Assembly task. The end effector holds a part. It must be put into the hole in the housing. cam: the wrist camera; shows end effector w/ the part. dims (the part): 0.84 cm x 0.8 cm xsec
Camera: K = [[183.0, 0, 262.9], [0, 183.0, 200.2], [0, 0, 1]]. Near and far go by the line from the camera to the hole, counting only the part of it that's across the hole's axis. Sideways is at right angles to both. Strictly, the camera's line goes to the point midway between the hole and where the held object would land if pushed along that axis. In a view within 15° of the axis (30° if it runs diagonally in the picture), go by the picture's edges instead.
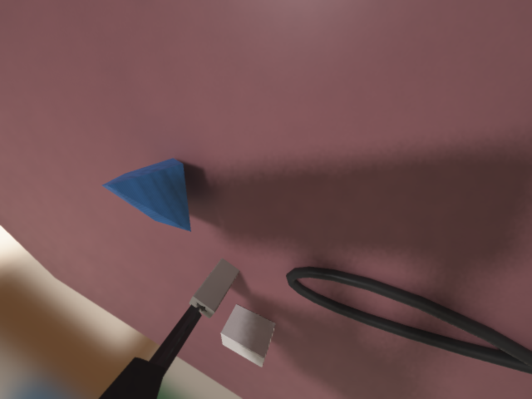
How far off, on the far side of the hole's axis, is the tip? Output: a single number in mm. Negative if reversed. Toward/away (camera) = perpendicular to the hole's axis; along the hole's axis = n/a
-0.6
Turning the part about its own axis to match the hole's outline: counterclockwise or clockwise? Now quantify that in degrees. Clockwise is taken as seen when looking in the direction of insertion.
Unclear from this view: probably between 19.0° clockwise and 12.0° counterclockwise. A closer look or another angle would help.
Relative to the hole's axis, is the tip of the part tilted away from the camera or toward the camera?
away
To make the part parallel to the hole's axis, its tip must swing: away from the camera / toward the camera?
toward
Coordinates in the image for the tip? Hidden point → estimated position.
x=195, y=311
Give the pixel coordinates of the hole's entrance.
x=201, y=307
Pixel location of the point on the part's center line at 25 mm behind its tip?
x=163, y=357
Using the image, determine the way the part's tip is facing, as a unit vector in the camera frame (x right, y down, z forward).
[0.18, -0.20, 0.96]
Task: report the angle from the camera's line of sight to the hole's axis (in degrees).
73.8°
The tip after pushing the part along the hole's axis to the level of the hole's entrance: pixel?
x=198, y=305
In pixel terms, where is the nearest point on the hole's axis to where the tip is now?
x=197, y=313
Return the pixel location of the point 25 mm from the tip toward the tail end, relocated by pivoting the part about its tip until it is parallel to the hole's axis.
x=157, y=365
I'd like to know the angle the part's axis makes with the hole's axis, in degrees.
24.5°
